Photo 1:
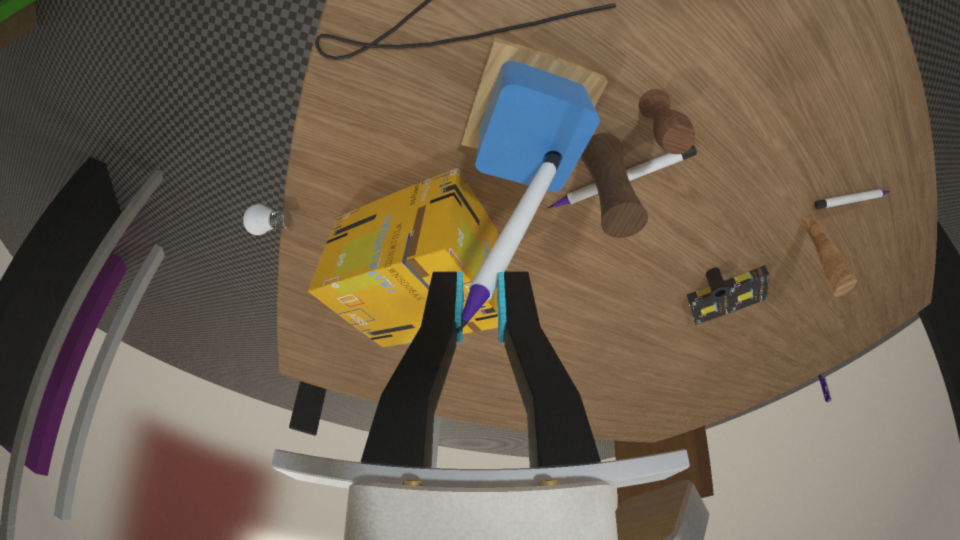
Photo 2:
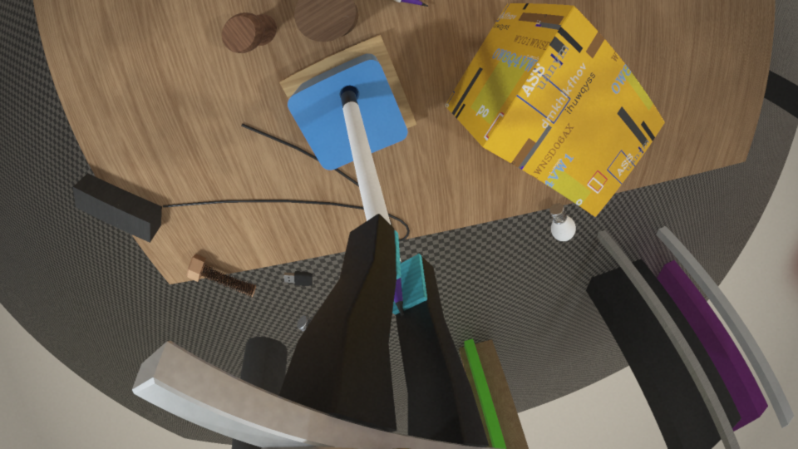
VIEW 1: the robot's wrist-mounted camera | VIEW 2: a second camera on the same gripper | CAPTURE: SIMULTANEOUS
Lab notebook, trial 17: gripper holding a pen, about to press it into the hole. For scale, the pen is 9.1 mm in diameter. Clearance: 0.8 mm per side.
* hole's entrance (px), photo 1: (552, 158)
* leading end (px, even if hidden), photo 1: (553, 159)
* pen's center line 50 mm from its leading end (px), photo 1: (529, 203)
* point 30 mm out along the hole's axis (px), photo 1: (558, 190)
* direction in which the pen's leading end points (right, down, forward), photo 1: [0.39, -0.66, 0.65]
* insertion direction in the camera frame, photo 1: [0.05, -0.79, 0.62]
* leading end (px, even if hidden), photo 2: (348, 96)
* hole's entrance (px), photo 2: (349, 94)
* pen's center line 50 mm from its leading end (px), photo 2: (361, 152)
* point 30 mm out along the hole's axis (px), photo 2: (348, 107)
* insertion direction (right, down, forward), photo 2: [-0.13, -0.61, 0.78]
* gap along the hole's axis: 3 mm
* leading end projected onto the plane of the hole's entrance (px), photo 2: (348, 95)
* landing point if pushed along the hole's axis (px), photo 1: (553, 157)

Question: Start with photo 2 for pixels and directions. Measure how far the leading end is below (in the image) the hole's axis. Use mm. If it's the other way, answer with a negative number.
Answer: 1

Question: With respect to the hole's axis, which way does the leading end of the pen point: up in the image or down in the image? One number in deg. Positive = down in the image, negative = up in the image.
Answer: -20

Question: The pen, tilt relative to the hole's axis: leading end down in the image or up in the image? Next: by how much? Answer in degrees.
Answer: up, 20 deg

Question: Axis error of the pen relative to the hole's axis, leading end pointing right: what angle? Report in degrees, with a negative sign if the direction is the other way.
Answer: -7

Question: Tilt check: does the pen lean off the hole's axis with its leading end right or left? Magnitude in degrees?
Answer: left, 7 deg

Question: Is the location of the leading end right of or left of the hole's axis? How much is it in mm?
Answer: left, 1 mm
